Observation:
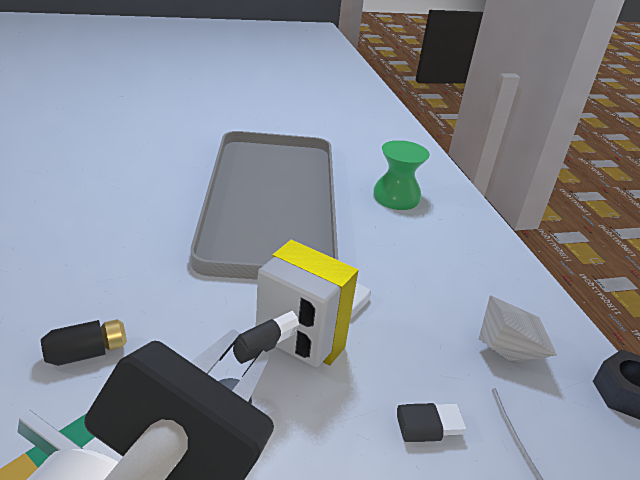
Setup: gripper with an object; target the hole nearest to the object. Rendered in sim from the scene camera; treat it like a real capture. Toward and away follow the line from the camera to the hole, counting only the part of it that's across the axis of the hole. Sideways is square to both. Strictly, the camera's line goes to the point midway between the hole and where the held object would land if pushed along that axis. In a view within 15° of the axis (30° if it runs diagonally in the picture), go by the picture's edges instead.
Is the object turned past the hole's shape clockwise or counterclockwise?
clockwise
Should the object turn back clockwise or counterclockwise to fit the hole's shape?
counterclockwise
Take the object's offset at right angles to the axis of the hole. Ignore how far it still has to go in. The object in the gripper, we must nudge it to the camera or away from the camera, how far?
To the camera, 4 mm.
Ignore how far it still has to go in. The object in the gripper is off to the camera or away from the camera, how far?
Away from the camera, 4 mm.
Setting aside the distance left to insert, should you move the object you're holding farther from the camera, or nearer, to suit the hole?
Nearer
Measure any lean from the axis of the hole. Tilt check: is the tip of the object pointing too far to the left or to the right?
right
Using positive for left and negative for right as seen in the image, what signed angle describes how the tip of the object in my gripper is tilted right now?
-17°
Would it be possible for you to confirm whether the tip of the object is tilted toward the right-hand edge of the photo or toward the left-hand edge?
It is tilted toward the right-hand edge.
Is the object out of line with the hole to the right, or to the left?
left
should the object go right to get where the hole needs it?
yes
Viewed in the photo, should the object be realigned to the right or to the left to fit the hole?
Right
